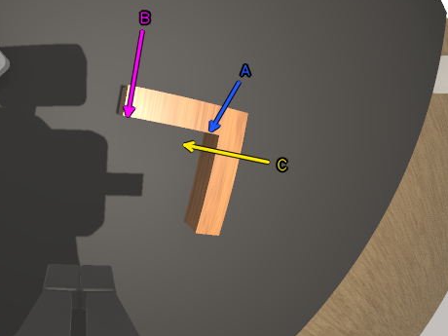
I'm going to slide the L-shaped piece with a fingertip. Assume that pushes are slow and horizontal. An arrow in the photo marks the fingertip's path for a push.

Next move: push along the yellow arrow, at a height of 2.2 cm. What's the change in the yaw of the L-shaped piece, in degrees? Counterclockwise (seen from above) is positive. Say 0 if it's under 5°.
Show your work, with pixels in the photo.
The push goes from [268, 162] to [185, 144].
In the photo, it goes mostly left.
The center of mass is at [197, 145]. Projected to the push's height, it's at [201, 146].
The push's line passes through the center of mass.
Pushing left, through the center of mass, slides it with almost no turn.
Answer: 0
